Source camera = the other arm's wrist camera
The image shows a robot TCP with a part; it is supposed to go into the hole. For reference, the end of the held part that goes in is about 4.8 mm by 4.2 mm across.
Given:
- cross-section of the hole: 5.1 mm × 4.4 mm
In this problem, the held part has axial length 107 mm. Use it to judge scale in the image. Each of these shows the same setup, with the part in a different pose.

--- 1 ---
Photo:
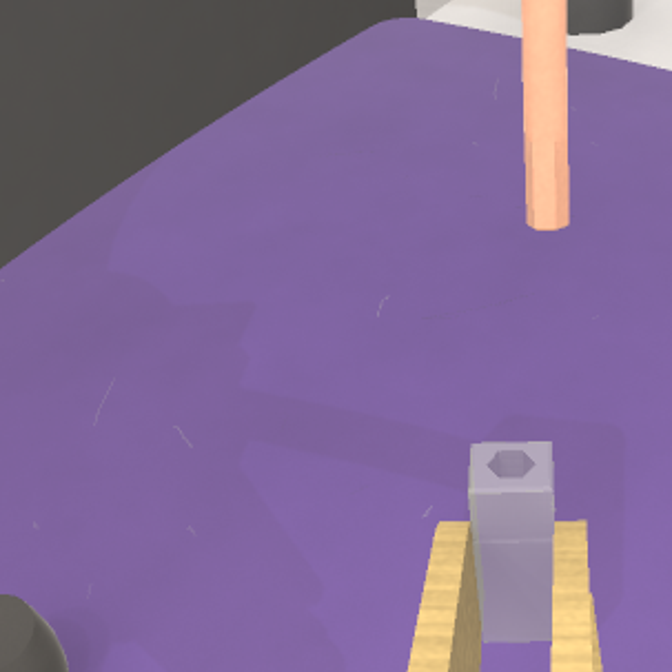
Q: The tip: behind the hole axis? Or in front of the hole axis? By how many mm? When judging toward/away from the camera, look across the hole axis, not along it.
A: behind, 23.1 mm
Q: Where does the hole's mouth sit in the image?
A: (511, 464)
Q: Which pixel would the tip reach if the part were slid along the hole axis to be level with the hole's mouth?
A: (549, 338)

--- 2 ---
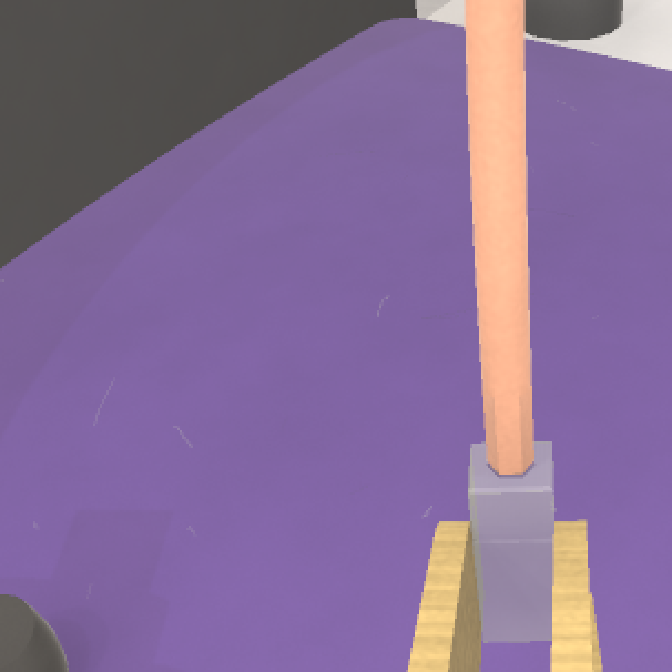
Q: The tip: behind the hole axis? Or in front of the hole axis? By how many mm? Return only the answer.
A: 0.0 mm
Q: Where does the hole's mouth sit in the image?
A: (511, 464)
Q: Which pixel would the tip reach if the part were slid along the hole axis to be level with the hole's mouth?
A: (511, 464)

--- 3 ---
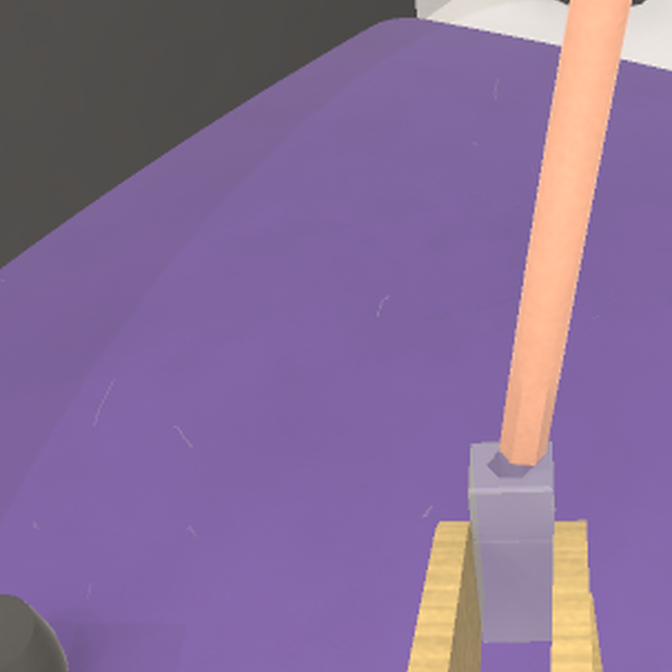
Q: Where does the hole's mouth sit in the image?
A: (511, 464)
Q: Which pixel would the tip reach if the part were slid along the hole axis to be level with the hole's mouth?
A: (522, 463)

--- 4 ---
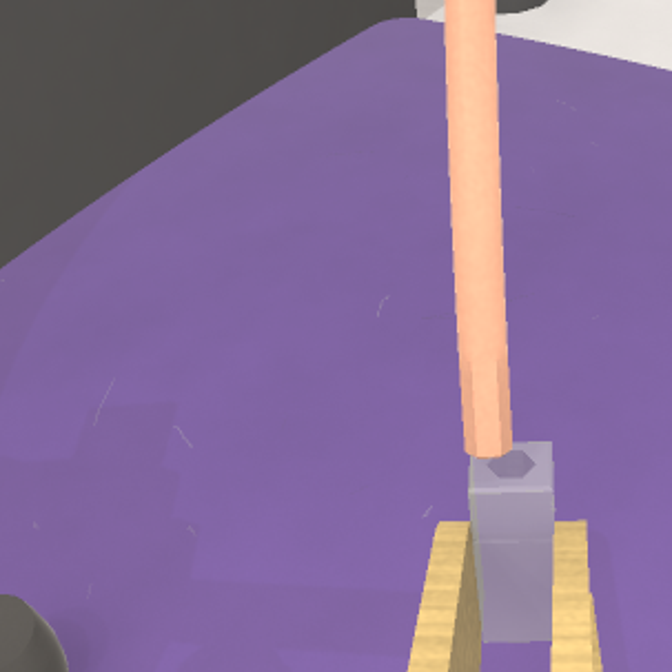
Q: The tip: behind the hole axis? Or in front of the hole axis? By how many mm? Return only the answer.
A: in front, 1.0 mm
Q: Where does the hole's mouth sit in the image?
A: (511, 464)
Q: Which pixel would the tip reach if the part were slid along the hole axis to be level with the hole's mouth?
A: (490, 471)

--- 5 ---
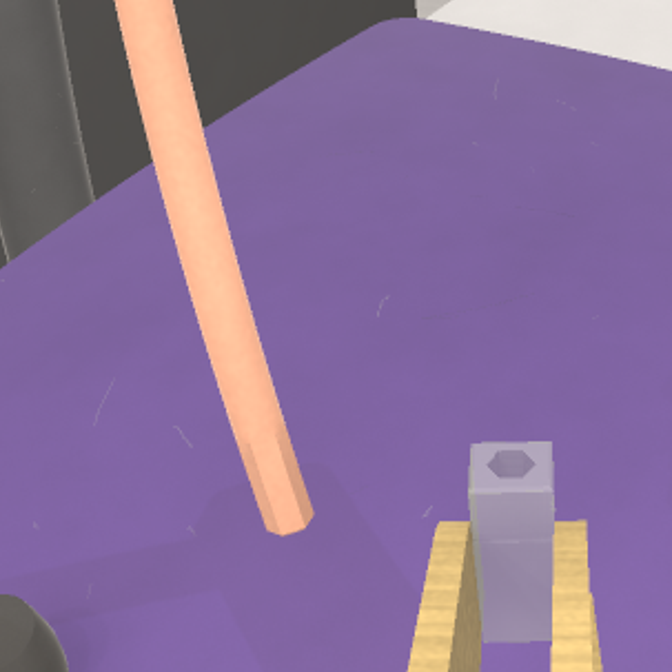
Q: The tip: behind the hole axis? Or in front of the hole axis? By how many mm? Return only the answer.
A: in front, 7.1 mm
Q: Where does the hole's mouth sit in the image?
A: (511, 464)
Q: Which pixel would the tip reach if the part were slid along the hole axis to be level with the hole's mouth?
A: (295, 541)

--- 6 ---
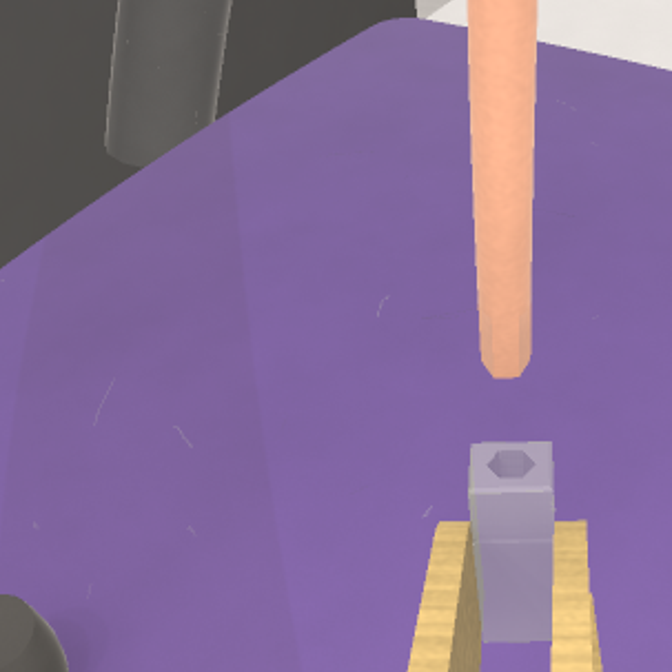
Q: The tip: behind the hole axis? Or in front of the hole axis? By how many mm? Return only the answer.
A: behind, 1.8 mm
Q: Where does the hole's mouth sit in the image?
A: (511, 464)
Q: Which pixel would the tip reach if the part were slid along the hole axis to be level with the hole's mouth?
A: (510, 453)
